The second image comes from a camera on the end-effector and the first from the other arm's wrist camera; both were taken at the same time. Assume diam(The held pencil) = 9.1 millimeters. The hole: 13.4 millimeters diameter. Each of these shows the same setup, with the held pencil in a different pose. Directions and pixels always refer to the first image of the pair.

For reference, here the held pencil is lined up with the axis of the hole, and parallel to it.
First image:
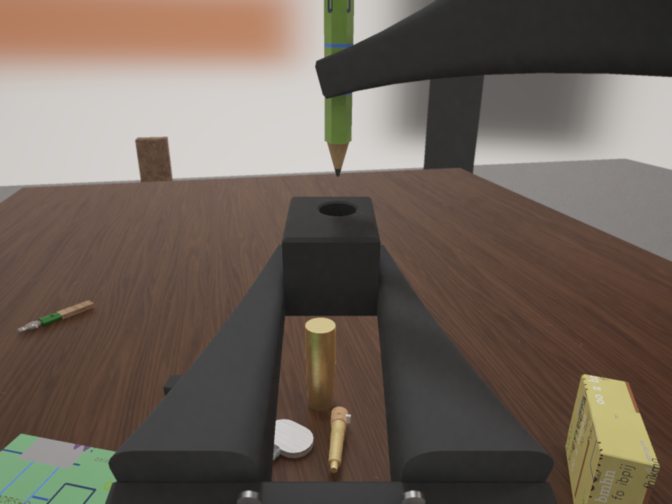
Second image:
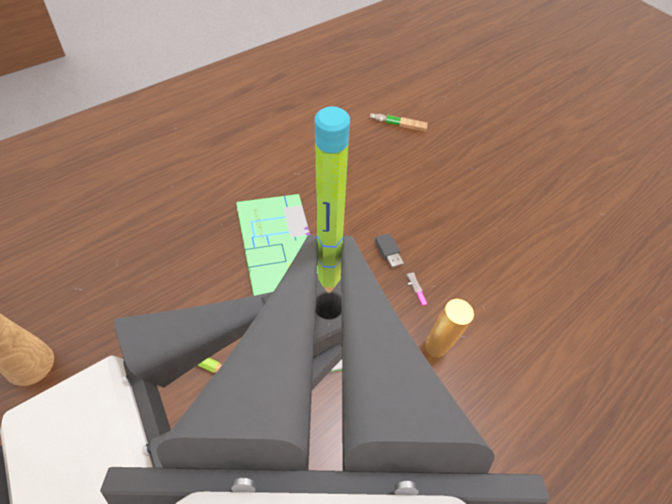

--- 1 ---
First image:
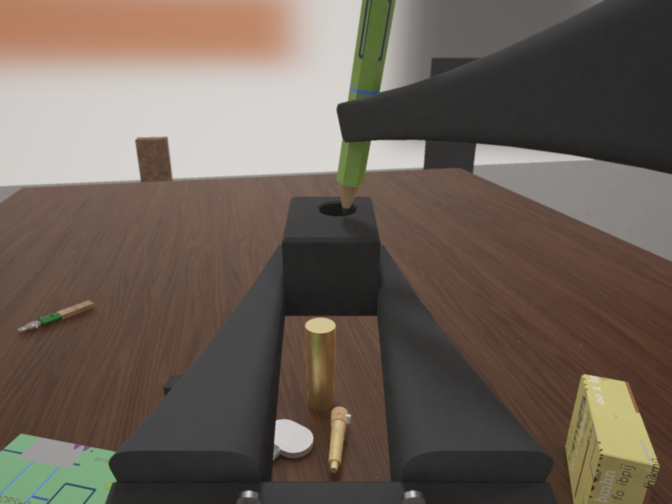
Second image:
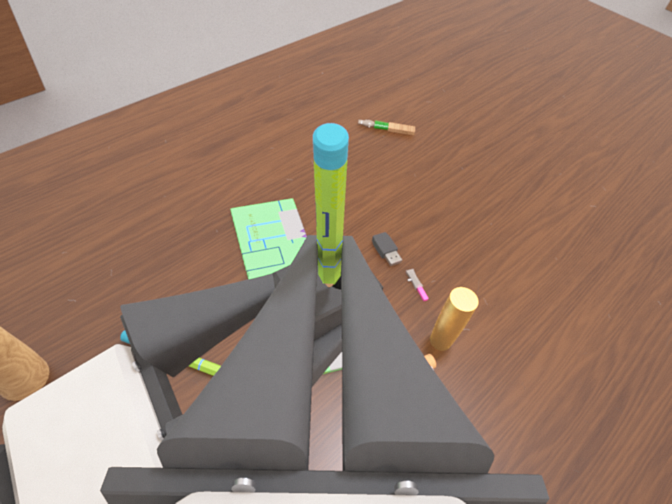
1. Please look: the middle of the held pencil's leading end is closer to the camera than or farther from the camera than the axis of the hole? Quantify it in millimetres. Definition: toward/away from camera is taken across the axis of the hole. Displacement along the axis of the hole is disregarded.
8.0 mm closer
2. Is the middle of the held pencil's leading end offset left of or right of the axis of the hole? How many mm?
2.5 mm right
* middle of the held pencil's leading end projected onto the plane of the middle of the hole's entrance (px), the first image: (344, 217)

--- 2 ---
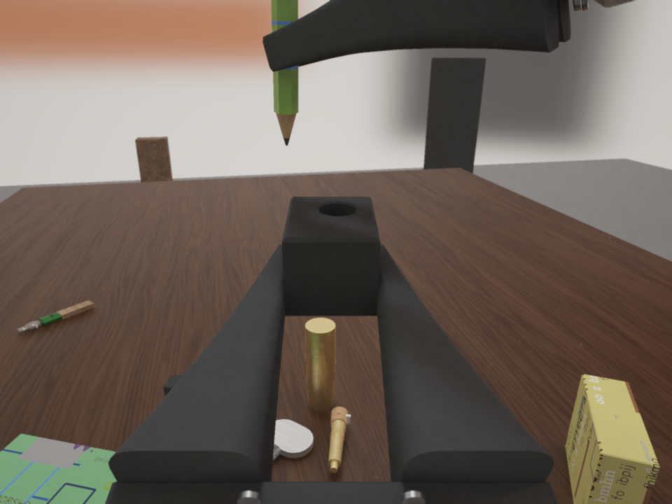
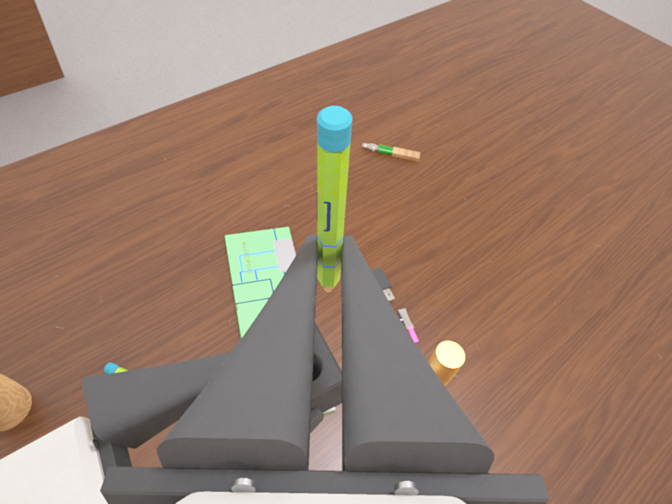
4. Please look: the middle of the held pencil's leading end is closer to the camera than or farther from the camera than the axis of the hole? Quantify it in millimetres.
20.8 mm farther
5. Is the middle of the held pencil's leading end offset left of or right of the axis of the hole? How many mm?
18.3 mm left
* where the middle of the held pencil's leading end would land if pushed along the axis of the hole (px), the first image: (288, 189)
